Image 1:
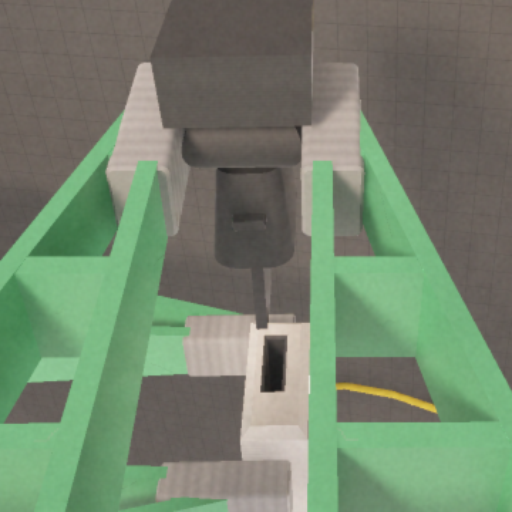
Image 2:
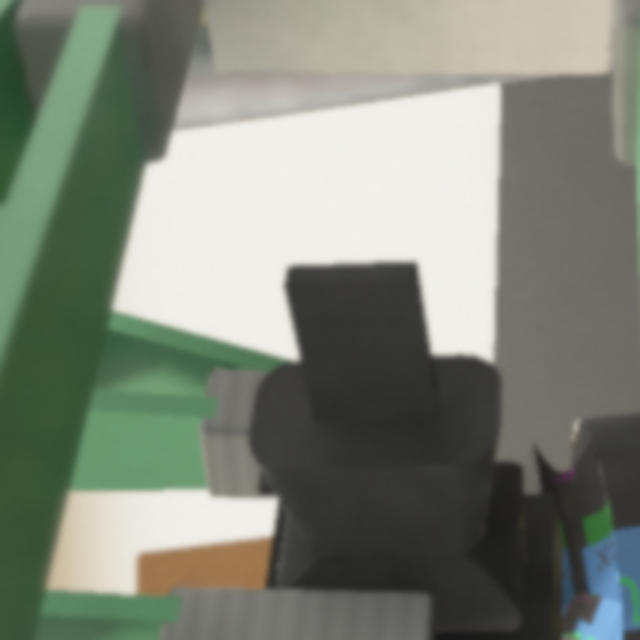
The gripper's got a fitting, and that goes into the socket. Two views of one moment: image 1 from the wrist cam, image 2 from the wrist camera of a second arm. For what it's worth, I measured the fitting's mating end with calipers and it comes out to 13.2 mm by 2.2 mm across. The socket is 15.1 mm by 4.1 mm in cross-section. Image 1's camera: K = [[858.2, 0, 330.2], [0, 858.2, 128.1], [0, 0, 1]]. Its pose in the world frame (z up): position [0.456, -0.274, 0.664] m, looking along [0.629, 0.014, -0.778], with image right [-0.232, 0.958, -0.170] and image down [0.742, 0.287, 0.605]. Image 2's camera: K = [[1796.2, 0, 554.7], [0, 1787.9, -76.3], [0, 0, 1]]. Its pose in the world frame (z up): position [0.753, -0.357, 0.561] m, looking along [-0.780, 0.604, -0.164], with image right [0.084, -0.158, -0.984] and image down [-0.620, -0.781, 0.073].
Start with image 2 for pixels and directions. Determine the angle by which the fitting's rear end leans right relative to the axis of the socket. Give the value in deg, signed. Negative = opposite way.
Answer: 3
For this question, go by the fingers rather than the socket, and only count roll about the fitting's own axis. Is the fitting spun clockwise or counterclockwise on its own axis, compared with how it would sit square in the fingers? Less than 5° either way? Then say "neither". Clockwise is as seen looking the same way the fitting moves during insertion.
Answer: neither
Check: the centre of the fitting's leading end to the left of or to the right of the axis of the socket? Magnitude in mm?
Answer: Left, 10.6 mm
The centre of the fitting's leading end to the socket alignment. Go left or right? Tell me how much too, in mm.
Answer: Right, 10.6 mm
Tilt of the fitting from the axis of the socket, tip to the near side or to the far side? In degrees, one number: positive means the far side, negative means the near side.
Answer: 1
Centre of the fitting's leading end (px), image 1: (264, 306)
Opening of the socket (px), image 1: (274, 362)
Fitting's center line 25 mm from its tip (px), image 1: (256, 207)
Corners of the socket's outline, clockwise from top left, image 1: (267, 337), (284, 337), (281, 389), (263, 389)
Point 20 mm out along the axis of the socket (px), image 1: (270, 301)
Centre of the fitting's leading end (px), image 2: (350, 270)
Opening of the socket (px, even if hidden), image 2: (447, 40)
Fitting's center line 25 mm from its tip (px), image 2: (380, 429)
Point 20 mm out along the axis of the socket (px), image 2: (455, 198)
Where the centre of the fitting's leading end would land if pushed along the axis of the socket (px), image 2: (325, 42)
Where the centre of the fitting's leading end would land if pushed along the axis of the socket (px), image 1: (270, 401)
